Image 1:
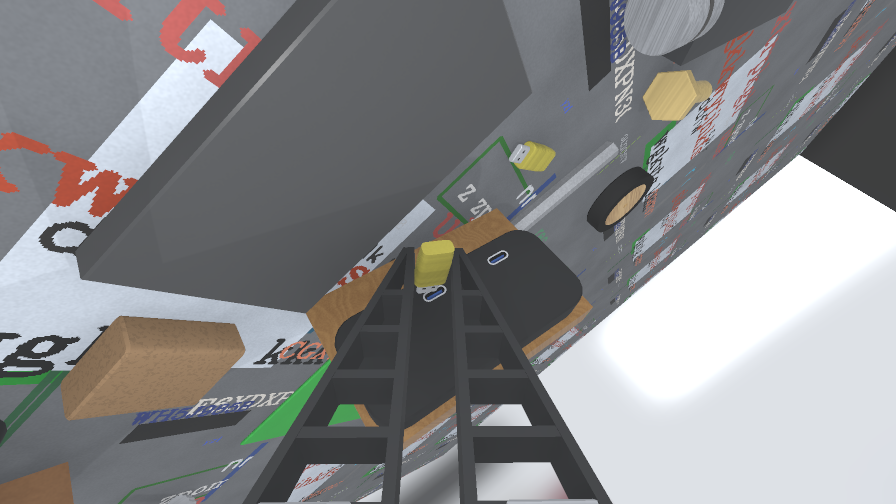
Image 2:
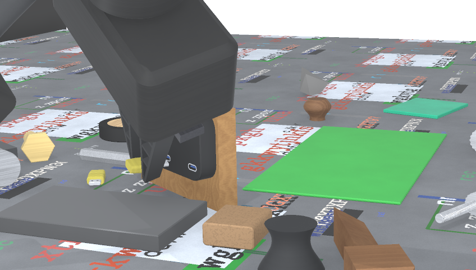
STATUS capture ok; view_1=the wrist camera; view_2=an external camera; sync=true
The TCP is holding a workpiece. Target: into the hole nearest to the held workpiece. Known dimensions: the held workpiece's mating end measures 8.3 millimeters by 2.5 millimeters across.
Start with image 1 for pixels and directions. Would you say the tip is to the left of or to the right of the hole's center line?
left

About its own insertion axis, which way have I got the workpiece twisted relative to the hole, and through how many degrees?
Clockwise, through 18 degrees.

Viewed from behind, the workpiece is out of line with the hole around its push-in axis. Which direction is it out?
Clockwise

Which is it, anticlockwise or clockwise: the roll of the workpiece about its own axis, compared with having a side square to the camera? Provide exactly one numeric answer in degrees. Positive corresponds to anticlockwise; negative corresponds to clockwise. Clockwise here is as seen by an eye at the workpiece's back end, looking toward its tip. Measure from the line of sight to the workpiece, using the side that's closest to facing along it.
27

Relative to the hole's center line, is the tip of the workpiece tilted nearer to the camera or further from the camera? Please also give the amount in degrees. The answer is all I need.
3 degrees nearer

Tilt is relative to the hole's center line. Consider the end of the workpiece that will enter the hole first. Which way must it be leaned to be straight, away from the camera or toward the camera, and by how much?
Away from the camera, 3°

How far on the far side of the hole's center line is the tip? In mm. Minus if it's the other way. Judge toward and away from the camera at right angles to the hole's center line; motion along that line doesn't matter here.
0.6

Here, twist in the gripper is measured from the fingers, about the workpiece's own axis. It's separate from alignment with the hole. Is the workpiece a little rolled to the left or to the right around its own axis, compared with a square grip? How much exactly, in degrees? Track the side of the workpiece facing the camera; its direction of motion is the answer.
16 degrees right

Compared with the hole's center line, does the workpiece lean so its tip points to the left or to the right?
left

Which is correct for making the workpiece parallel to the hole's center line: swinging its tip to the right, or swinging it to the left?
right

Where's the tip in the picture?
[426, 289]

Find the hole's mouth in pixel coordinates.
[434, 293]

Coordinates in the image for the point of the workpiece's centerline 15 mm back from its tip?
[432, 267]

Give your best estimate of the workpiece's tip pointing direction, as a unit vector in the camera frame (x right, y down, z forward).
[-0.18, 0.61, 0.77]

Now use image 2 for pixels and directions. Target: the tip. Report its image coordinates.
[166, 162]

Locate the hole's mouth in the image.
[166, 157]

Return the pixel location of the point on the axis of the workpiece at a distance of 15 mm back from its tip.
[145, 164]

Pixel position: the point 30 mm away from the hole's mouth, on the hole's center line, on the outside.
[125, 165]

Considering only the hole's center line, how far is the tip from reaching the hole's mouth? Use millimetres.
1.3 mm

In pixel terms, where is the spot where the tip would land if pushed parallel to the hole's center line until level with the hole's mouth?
[168, 161]

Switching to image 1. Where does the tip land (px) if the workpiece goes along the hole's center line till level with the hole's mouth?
[426, 291]

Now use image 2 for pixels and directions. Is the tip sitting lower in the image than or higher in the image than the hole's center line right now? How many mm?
2.9 mm lower

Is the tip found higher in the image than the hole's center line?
no
